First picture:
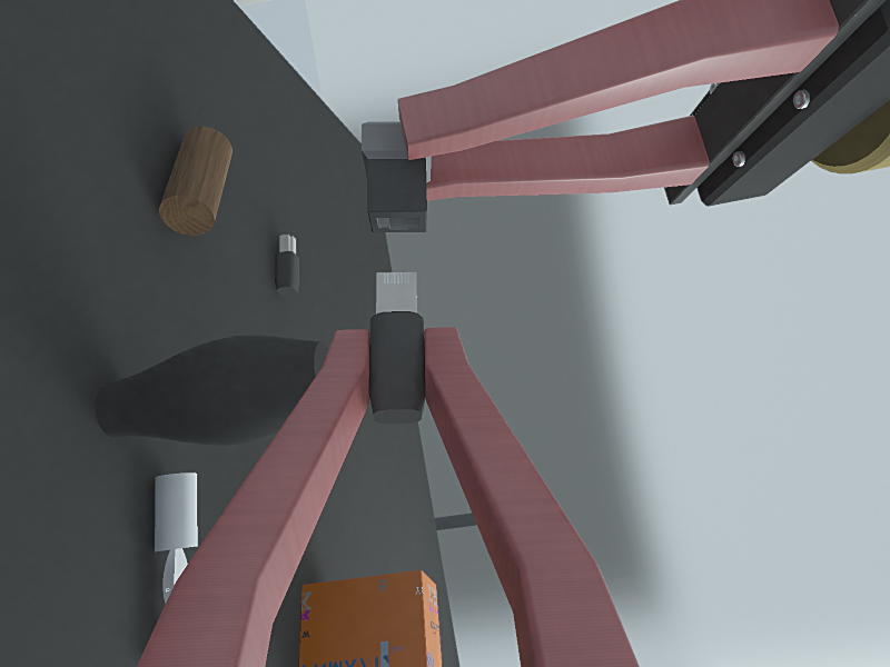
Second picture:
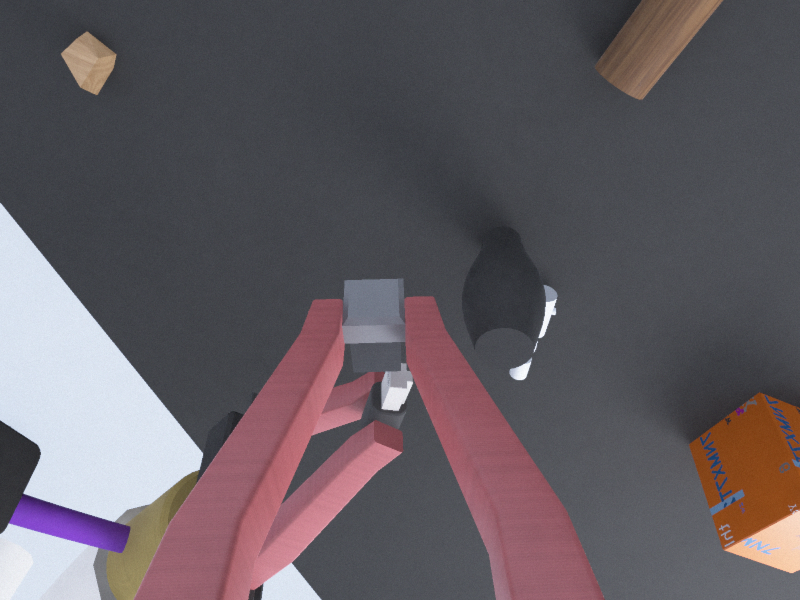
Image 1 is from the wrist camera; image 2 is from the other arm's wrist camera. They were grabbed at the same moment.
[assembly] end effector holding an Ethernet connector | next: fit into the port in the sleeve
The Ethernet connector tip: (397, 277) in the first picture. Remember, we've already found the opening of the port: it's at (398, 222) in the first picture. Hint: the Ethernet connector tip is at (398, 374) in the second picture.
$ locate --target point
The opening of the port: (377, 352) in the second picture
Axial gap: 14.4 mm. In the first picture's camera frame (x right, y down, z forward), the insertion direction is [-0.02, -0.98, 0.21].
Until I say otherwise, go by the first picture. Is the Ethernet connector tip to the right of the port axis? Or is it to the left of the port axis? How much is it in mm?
0.6 mm left
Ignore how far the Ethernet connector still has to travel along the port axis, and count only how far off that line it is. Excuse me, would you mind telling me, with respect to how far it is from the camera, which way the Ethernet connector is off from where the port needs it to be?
Too far from the camera
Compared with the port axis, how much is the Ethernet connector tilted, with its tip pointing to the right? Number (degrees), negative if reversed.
0
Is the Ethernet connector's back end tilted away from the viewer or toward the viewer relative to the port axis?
Toward
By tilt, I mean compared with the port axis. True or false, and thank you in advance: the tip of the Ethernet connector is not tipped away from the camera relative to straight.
False
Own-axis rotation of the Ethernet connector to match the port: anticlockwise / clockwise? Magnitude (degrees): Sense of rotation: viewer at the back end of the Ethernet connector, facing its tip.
0 degrees
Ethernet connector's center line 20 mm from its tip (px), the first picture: (397, 338)
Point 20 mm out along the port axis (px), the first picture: (398, 288)
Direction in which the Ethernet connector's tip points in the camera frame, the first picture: [-0.04, -0.90, 0.44]
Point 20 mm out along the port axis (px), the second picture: (379, 385)
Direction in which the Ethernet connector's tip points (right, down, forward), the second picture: [0.23, -0.68, -0.70]
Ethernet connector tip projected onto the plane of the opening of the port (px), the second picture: (397, 350)
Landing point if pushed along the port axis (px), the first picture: (396, 232)
